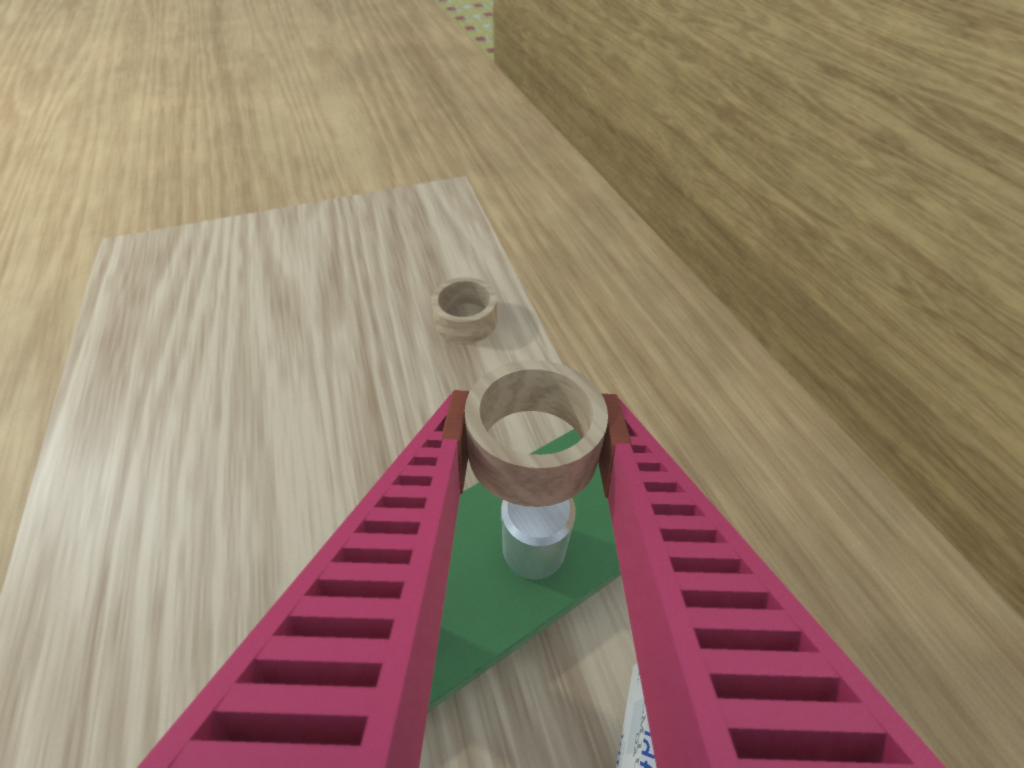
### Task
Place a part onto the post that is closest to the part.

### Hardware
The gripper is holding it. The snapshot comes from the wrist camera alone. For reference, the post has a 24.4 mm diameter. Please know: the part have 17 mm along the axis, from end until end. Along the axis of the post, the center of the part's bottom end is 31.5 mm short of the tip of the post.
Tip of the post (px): (538, 506)
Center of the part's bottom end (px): (532, 449)
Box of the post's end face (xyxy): [507, 478, 569, 537]
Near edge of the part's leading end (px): (526, 506)
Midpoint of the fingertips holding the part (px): (533, 417)
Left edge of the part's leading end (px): (469, 443)
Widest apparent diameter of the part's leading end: 130 px
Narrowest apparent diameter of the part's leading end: 105 px
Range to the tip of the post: 16.5 cm
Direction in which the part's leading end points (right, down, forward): [-0.02, 0.70, 0.71]
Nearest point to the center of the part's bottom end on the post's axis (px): (544, 460)
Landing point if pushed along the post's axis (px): (529, 497)
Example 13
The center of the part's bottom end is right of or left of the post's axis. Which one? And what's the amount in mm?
Left, 3 mm
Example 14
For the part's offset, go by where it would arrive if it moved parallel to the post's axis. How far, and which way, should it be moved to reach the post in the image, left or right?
3 mm right
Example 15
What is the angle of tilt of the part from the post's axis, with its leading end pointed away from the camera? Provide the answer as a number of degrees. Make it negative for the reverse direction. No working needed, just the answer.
-7
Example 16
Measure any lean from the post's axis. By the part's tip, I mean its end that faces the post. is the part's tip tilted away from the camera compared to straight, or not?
no
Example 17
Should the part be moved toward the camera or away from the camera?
toward the camera
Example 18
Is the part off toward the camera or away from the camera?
away from the camera
